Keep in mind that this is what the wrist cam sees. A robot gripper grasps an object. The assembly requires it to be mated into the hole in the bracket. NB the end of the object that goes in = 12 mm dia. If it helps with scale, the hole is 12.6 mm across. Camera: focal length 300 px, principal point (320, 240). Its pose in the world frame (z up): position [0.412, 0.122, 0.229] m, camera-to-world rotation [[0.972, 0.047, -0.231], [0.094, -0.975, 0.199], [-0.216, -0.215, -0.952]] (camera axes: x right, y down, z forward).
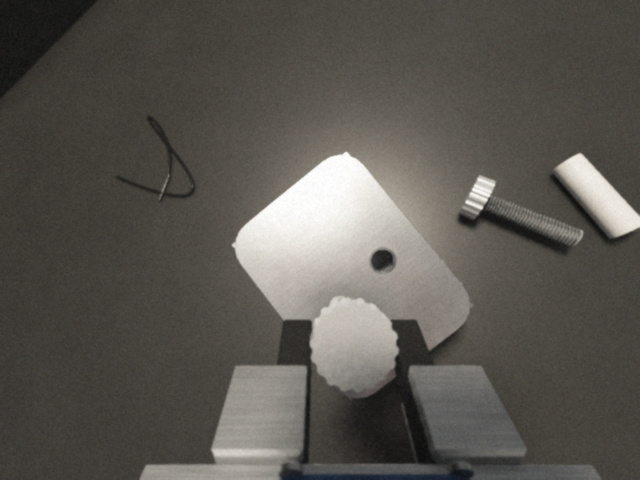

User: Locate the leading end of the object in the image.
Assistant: (340, 306)

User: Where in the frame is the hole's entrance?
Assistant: (382, 260)

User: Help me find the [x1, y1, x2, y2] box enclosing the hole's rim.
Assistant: [371, 249, 394, 271]

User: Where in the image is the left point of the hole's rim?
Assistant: (371, 260)

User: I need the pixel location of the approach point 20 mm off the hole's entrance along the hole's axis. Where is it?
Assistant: (388, 261)

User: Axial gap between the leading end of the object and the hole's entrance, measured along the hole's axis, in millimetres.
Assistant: Can't tell exactly from nearly end-on: probably 0 to 16 mm. A side view would settle it.

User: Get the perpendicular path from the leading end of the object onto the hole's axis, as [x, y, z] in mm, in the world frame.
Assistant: [21.9, 26.7, 1.1]

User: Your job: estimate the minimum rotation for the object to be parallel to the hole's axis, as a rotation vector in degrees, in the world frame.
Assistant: [0, -4, -1]

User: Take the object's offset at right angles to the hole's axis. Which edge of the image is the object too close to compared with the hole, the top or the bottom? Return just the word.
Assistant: bottom

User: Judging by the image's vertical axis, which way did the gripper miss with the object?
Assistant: Down

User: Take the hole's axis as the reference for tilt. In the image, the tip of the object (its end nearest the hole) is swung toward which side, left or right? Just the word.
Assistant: left

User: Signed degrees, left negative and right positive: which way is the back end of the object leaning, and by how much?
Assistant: +4.5°

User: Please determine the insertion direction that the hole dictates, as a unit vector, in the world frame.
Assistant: [-0.15, 0.17, -0.97]

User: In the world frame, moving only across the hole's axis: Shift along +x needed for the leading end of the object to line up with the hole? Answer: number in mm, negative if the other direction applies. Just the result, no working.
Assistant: 21.9
